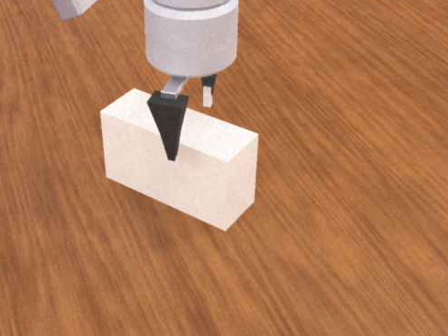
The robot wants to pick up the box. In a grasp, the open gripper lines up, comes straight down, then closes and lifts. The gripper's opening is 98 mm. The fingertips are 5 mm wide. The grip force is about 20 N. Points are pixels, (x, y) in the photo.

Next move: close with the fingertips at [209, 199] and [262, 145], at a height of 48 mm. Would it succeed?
Yes
